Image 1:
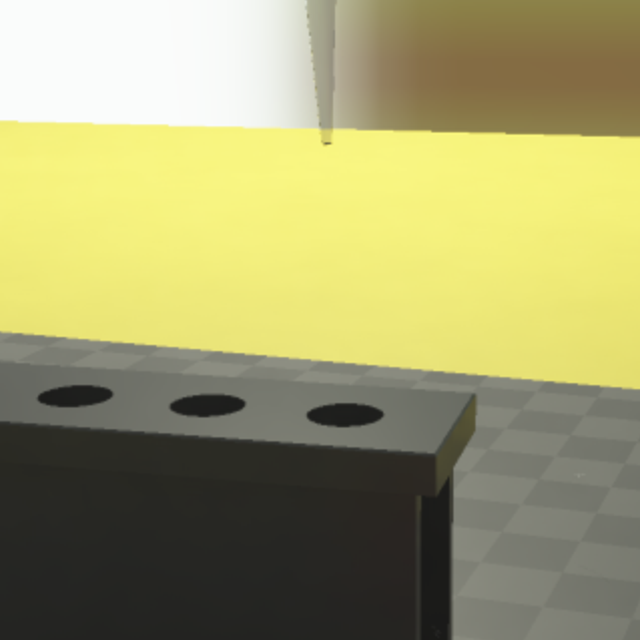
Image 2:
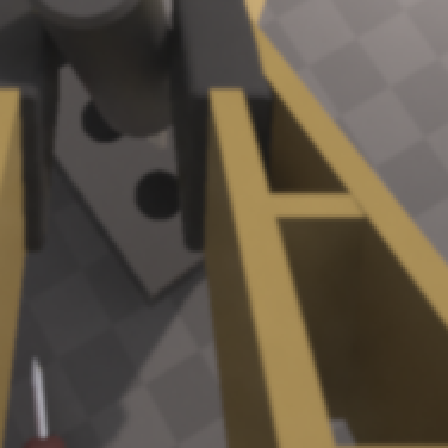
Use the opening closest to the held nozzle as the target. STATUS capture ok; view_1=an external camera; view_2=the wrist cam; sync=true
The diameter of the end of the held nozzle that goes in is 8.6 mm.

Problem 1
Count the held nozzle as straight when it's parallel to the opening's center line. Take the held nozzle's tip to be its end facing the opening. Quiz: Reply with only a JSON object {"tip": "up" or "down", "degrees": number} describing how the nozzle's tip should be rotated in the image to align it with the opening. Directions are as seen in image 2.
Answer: {"tip": "down", "degrees": 2}
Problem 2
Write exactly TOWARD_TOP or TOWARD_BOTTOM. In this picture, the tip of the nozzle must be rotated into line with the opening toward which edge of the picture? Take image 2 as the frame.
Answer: TOWARD_BOTTOM
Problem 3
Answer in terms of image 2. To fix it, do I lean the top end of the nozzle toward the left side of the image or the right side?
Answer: Right side
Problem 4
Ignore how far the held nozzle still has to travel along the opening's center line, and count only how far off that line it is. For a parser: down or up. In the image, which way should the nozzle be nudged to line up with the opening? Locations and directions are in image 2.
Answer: down
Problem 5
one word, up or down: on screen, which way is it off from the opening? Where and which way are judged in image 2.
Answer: up
